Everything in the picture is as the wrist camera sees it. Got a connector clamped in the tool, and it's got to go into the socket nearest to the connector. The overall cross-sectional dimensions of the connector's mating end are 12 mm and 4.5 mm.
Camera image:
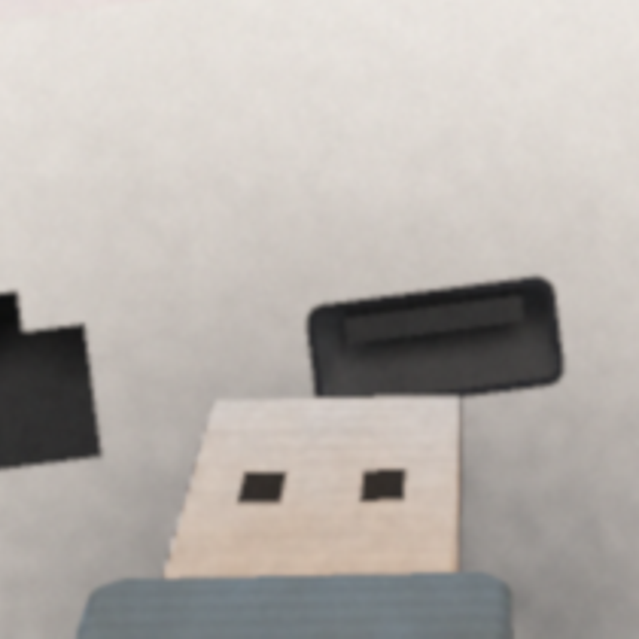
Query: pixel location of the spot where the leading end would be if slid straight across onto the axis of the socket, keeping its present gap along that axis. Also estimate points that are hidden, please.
[427, 429]
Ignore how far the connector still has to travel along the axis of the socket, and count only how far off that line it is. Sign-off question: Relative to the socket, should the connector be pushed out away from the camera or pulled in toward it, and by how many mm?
In toward the camera, 1.0 mm
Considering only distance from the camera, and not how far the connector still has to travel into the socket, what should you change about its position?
Move it closer to the camera
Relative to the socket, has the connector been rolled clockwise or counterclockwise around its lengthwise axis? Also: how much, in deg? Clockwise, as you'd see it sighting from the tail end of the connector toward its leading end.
Clockwise, 7°
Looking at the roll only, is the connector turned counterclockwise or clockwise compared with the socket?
Clockwise
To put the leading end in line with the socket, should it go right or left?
Right
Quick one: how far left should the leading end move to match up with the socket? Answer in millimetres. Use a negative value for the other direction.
-4.2
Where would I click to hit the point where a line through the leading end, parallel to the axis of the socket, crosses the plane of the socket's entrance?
[354, 352]
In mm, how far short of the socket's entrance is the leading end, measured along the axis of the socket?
7.0 mm
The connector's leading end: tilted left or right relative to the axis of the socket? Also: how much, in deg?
Left, 2°
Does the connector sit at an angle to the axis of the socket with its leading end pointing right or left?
Left
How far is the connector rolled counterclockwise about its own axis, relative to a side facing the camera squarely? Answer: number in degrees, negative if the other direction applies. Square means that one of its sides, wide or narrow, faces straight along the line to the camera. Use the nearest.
9
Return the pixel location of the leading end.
[337, 438]
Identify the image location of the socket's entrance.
[435, 344]
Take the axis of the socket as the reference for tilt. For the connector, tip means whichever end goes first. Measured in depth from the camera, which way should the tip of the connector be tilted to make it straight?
Away from the camera
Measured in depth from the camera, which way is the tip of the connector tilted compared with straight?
Toward the camera
